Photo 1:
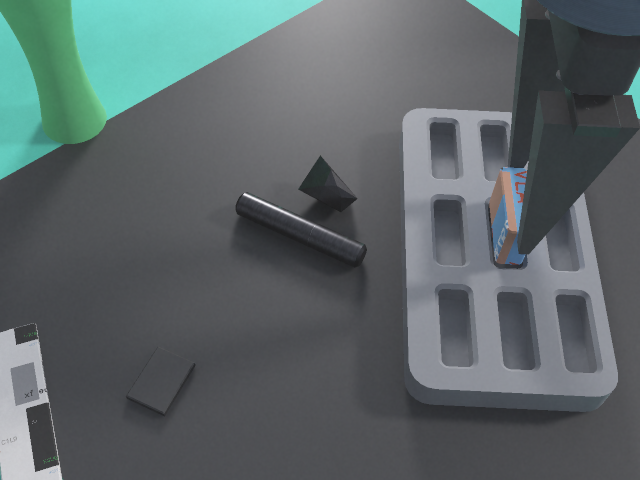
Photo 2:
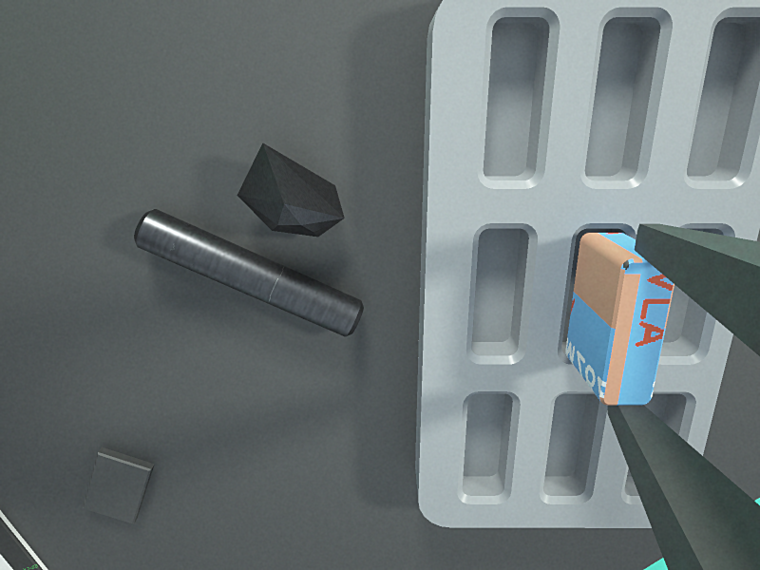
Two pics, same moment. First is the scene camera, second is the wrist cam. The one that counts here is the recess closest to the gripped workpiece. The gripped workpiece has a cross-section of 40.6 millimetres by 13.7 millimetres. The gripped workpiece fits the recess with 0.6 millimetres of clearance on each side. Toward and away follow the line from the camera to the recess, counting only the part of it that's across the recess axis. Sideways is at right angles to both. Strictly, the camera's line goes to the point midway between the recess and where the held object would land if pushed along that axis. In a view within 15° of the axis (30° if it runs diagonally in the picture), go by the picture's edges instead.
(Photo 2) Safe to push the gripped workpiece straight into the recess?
Yes. It's lined up and straight, so guide it straight in.
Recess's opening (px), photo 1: [505, 232]
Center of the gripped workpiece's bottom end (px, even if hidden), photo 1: [505, 231]
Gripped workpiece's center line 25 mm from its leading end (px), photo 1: [516, 202]
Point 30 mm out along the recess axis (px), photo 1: [519, 196]
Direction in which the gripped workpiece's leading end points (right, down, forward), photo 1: [-0.03, 0.57, 0.82]
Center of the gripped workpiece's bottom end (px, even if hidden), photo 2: [594, 297]
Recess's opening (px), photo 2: [595, 297]
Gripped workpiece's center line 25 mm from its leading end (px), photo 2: [632, 332]
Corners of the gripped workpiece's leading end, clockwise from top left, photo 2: [582, 234], [624, 234], [605, 355], [566, 355]
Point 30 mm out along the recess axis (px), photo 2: [643, 340]
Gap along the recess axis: 0.2 mm
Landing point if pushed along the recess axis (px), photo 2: [594, 297]
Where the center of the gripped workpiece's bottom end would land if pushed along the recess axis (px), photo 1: [504, 232]
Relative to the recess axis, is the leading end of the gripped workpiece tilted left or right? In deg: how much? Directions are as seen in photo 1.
Left, 0.1 degrees
